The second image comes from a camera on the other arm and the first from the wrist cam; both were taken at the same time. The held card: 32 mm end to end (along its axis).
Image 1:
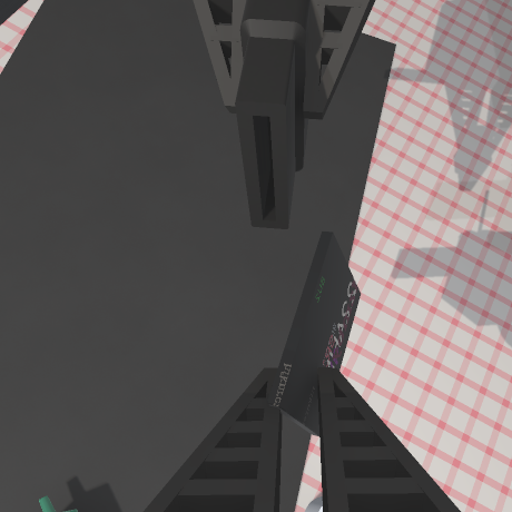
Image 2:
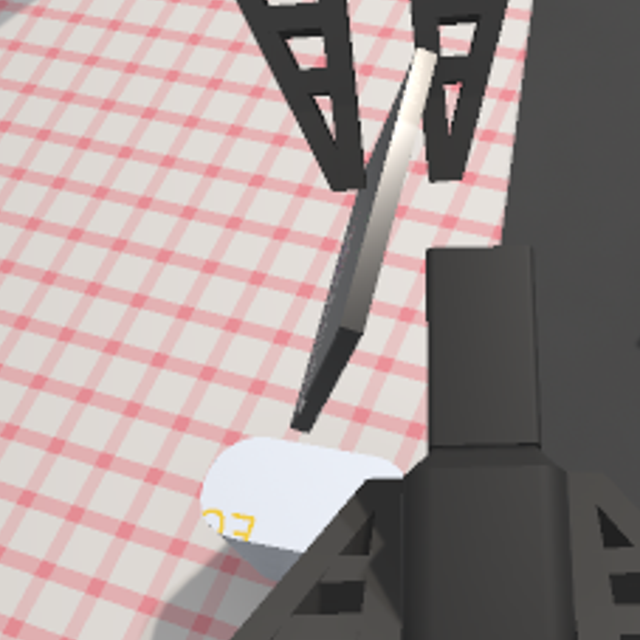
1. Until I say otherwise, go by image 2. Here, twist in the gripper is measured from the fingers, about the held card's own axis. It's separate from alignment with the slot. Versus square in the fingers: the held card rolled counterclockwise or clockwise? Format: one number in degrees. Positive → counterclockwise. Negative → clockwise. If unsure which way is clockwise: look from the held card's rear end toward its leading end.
+19
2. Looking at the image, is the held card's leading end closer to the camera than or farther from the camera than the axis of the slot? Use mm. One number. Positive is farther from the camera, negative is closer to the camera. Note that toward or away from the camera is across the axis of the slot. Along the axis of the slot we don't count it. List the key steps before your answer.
Image 2: leading end at (322, 386), slot at (481, 334)
Image 1: leading end at (343, 264), slot at (265, 175)
Let g be the gap along the axis, d the offset away from image 2's camera, and s the offset to the right in image 2
s ≈ -13.3 mm
In image 2 it looks -4.5 mm out along the axis: 0.92 g - 0.4 d - 0.03 s = -4.5
In image 1 it looks 14.0 mm out along the axis: 0.75 g + 0.64 d + 0.15 s = 14.0
Solving: g = 3.7 mm, d = 20.7 mm
Answer: +20.7
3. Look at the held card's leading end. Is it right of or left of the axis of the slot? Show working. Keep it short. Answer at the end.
Leading end at (322, 386), slot at (481, 334)
Gap along the axis ≈ 3.7 mm
Pushed straight in, it lands at (321, 424)
Its miss has a component of 158.5 px left
Scale that way ≈ 11.94 px/mm
Offset = 158.5 / 11.94 = 13.3 mm
Answer: left
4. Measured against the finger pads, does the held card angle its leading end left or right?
left
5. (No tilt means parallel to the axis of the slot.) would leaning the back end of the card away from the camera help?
no
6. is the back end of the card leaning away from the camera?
yes
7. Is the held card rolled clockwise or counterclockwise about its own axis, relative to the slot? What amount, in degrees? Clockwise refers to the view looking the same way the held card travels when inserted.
counterclockwise, 18°
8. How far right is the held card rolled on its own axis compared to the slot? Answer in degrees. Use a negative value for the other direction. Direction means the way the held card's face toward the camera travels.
+18
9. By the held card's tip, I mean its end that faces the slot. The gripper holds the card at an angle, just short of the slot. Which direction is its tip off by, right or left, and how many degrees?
Left, 12 degrees
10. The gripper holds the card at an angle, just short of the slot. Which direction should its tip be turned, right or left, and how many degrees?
Right, 12 degrees
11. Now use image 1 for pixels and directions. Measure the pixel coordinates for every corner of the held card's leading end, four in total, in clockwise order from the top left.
(322, 230), (333, 231), (361, 292), (352, 291)
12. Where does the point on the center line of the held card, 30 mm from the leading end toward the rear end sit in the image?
(300, 411)
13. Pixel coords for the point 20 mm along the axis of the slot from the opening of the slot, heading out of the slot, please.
(249, 279)
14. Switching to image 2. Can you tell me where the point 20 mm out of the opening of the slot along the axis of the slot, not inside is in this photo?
(476, 114)
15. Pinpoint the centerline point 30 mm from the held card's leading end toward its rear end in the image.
(392, 134)
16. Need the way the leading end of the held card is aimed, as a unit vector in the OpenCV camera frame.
[-0.16, 0.86, -0.49]
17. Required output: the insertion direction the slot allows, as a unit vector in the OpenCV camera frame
[0.03, 0.92, -0.40]
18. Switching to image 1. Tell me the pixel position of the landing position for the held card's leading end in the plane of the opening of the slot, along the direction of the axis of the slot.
(344, 249)
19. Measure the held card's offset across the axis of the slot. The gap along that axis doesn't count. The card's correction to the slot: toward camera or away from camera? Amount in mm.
Toward camera, 19.1 mm.
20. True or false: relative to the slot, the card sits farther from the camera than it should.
True
